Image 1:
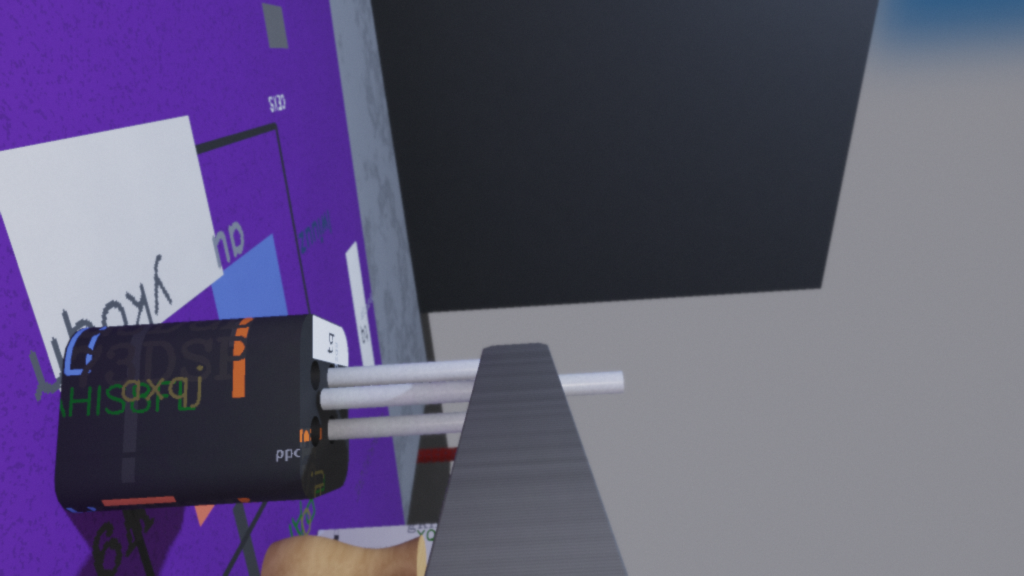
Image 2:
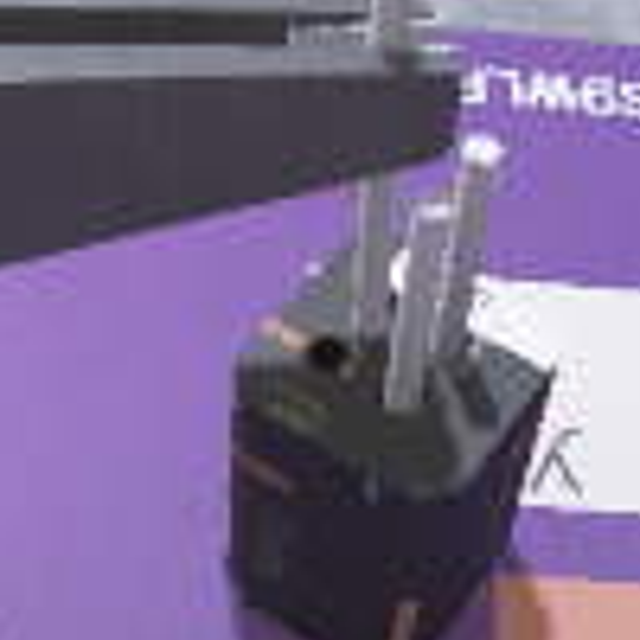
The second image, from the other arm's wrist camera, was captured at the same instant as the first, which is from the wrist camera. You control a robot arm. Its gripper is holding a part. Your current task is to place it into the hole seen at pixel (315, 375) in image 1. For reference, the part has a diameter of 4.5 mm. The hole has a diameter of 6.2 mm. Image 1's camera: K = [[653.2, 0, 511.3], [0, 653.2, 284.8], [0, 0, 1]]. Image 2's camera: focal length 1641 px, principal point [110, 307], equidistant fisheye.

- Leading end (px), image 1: [324, 399]
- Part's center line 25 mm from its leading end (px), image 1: [442, 392]
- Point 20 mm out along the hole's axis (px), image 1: [411, 369]
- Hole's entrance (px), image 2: [375, 300]
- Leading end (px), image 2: [369, 325]
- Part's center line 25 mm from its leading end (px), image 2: [379, 184]
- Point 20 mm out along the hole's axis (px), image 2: [388, 192]
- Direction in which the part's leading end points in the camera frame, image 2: [0.07, 0.68, 0.73]
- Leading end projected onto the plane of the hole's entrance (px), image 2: [369, 330]
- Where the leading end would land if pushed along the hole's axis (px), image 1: [318, 399]
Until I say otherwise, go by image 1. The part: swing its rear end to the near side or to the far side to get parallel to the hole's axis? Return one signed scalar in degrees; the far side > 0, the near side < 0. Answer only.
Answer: +2
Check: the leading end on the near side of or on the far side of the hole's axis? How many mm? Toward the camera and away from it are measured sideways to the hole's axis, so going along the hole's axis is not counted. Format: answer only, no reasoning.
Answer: 1.9 mm to the far side
